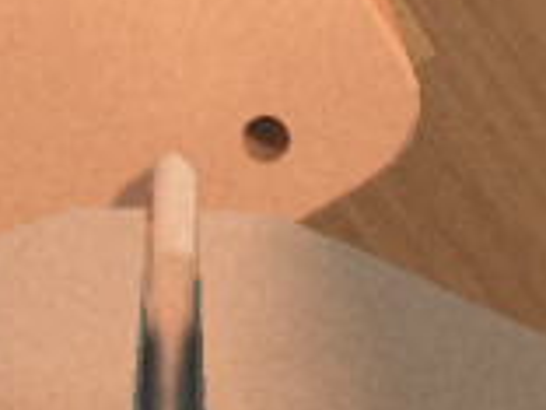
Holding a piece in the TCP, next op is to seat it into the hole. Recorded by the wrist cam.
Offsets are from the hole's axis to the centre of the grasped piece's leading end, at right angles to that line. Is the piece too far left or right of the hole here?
left
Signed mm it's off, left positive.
7.3 mm
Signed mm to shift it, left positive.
-7.3 mm
